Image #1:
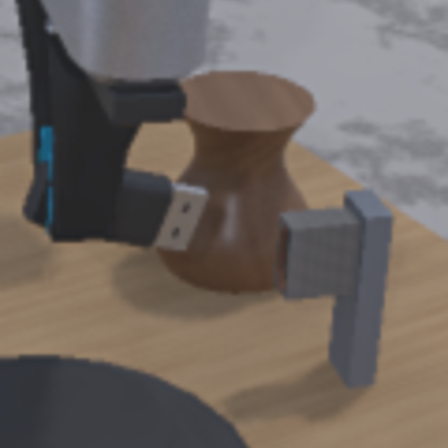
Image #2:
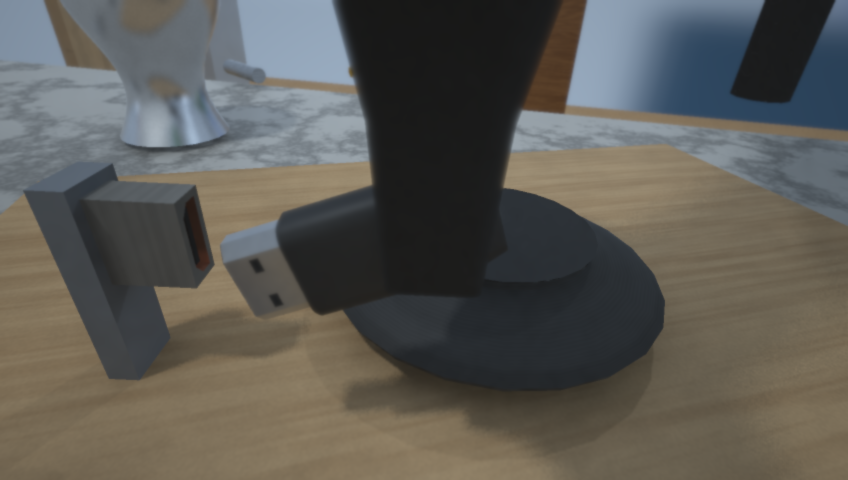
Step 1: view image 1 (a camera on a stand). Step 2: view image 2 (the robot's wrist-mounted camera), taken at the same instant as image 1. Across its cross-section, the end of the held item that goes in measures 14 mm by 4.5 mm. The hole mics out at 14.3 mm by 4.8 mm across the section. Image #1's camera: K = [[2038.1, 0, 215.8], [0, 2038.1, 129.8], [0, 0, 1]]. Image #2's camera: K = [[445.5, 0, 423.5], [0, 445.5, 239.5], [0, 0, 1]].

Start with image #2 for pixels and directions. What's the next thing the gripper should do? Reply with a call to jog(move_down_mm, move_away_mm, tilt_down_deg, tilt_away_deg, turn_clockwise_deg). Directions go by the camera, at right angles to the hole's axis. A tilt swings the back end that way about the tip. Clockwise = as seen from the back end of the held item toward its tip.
jog(-7.0, 14.6, 19, 6, -2)
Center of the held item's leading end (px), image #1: x=193, y=218
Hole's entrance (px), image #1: x=282, y=257
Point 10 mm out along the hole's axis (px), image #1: x=238, y=261
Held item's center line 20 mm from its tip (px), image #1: x=113, y=204
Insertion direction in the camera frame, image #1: [0.95, -0.08, 0.31]
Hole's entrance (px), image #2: x=196, y=237
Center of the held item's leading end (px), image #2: x=243, y=282
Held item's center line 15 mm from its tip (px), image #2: x=339, y=254
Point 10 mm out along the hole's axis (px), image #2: x=251, y=239
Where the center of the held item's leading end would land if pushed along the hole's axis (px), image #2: x=142, y=278
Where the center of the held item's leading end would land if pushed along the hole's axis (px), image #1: x=258, y=211
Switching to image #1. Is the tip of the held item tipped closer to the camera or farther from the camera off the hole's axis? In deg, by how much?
15° farther
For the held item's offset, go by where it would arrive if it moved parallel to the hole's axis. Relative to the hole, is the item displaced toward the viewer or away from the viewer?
Away from the viewer
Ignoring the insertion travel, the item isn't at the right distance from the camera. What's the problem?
It's too far from the camera.
